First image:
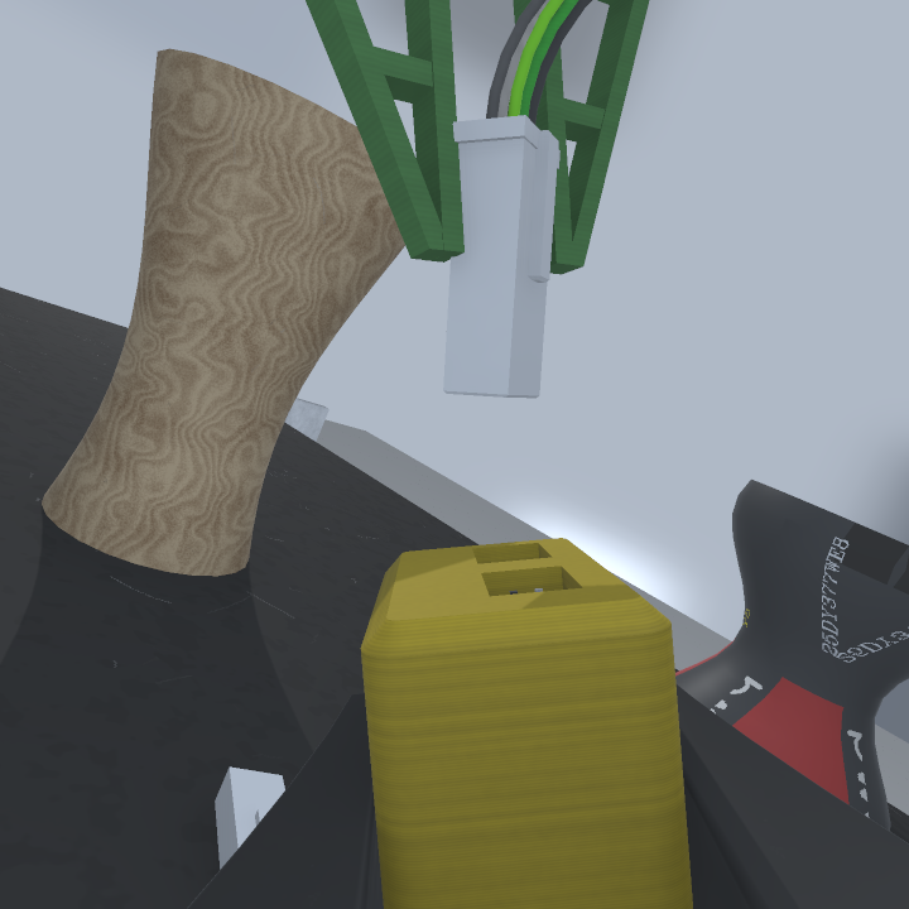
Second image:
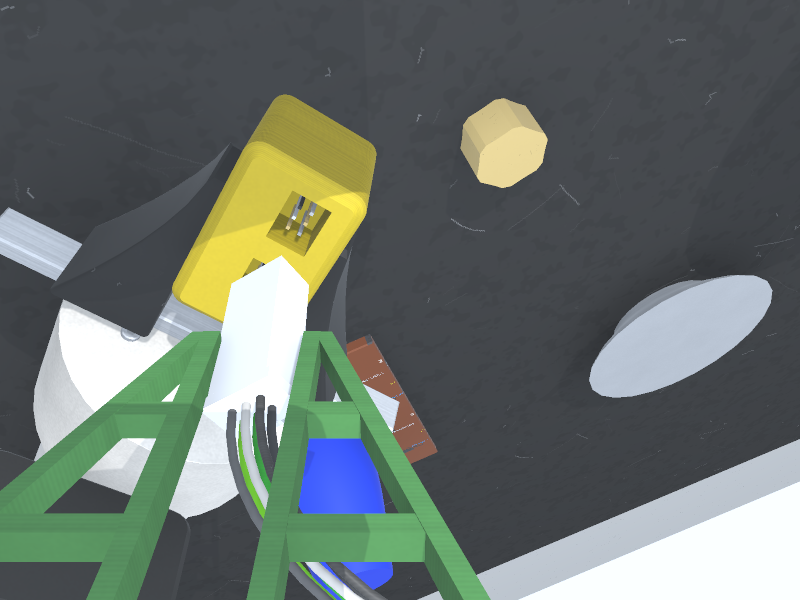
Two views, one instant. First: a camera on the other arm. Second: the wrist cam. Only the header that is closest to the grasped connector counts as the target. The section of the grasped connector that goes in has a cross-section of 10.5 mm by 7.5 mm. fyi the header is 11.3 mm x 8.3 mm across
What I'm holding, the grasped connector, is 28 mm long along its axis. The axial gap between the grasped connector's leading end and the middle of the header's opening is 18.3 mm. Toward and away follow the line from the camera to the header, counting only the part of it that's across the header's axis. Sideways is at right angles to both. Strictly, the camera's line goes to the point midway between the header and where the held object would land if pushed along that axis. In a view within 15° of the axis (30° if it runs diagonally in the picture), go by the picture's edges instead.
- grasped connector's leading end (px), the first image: (493, 396)
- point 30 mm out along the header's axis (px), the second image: (268, 311)
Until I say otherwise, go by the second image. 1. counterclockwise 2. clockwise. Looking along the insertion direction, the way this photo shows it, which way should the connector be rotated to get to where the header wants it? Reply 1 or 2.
1
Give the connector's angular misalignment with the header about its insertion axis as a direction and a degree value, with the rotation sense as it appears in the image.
clockwise 26.4 deg
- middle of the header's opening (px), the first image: (509, 552)
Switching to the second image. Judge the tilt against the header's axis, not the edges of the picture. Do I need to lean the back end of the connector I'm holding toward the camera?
Yes.
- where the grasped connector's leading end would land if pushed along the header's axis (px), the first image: (506, 556)
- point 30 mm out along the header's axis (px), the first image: (488, 295)
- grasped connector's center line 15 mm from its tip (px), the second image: (261, 344)
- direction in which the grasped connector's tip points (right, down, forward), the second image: [-0.05, -0.64, 0.77]
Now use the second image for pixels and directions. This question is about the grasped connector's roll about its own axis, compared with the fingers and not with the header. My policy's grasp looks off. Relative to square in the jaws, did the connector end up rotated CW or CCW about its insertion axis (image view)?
CCW
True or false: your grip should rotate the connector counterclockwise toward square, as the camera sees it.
False
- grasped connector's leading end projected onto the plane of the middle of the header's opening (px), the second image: (288, 233)
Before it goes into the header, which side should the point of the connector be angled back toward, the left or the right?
It should be angled back toward the right.
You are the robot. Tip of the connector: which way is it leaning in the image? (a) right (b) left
b
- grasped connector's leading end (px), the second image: (270, 283)
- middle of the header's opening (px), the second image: (298, 224)
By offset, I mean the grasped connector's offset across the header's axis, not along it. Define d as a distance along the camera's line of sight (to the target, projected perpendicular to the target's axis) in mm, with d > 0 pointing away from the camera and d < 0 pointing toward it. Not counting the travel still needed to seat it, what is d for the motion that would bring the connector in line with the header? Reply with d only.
-2.6
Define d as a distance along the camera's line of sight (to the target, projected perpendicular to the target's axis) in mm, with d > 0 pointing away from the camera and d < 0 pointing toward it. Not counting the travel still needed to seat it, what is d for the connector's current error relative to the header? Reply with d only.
2.6
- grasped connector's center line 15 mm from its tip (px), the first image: (501, 260)
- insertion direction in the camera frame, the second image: [0.04, -0.53, 0.84]
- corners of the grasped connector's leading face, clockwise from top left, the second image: (231, 282), (281, 254), (309, 284), (260, 310)
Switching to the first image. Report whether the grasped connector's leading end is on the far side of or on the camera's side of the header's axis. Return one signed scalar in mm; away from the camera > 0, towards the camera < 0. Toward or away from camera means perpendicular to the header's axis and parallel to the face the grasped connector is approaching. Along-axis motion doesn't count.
-2.8
